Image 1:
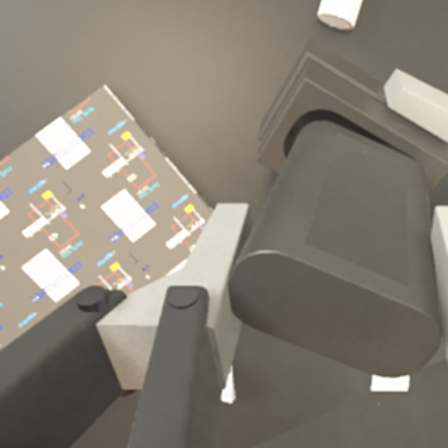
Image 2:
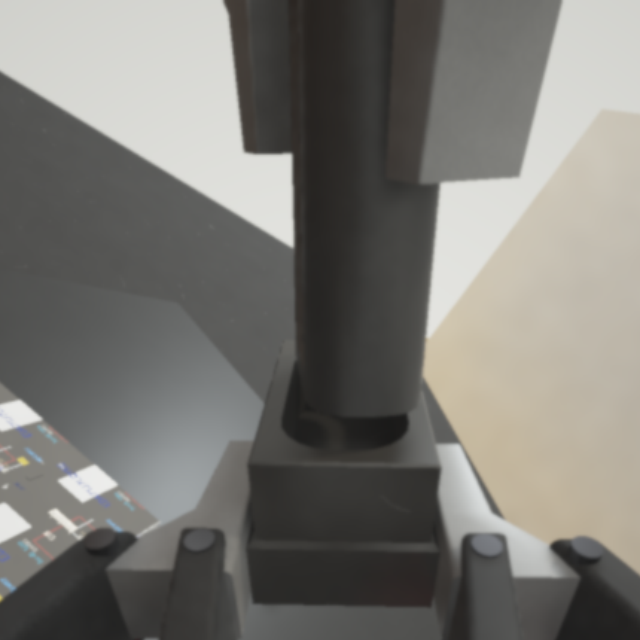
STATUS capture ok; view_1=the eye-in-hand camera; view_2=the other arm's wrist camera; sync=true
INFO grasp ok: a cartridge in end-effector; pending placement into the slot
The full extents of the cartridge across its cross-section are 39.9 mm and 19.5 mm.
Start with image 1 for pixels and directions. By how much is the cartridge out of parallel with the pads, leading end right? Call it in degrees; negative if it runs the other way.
+6
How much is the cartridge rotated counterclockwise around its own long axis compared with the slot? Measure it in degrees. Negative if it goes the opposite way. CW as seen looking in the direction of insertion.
+9
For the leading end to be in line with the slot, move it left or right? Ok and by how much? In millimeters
1.5 mm left
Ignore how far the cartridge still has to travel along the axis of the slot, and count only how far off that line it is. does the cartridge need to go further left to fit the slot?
yes
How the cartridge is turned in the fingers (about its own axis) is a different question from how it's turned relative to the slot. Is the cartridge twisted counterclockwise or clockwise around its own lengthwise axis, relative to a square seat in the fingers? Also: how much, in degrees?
23° clockwise
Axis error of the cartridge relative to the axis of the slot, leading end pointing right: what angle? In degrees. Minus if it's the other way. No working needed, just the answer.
+5
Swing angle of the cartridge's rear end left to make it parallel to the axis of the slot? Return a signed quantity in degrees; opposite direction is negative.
-5
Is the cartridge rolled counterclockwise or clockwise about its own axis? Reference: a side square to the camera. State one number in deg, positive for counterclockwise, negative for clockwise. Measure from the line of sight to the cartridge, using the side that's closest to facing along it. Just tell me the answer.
-16
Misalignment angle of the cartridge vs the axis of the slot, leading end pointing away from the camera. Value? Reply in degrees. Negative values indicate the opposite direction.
+4
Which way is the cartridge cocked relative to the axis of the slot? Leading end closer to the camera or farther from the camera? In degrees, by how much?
4° farther
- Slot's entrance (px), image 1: (353, 164)
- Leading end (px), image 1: (358, 168)
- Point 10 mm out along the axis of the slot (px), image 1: (354, 182)
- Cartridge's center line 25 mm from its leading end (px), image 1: (351, 213)
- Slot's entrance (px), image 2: (345, 389)
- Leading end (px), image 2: (351, 376)
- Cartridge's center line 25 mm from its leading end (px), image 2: (355, 235)
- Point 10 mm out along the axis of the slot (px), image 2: (346, 340)
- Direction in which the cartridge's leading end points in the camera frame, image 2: [-0.02, 0.90, 0.44]
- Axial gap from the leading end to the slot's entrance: 3.2 mm
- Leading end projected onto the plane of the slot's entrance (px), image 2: (351, 391)
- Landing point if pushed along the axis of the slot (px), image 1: (358, 163)
